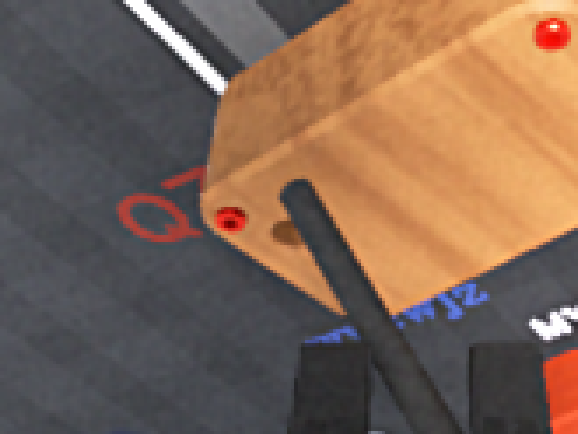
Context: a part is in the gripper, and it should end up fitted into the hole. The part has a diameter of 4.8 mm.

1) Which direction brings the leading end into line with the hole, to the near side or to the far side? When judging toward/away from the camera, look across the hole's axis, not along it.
Far side

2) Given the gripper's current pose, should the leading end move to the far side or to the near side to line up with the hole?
Far side

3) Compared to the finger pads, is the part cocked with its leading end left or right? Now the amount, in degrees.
Left, 29°

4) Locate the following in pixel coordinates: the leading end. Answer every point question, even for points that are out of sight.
[295, 190]

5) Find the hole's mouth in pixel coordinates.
[293, 235]

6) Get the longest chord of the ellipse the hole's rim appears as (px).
45 px

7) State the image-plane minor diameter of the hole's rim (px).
28 px

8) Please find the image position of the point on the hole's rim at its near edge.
[294, 221]

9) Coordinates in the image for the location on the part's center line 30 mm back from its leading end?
[401, 370]

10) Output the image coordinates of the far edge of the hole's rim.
[291, 249]

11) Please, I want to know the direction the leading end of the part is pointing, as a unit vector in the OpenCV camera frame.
[-0.49, -0.56, 0.67]

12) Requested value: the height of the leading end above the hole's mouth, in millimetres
1.9 mm

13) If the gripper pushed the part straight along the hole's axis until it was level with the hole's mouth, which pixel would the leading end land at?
[296, 179]

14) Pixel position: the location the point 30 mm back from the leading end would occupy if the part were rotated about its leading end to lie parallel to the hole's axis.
[272, 398]

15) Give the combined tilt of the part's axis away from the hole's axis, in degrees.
29°
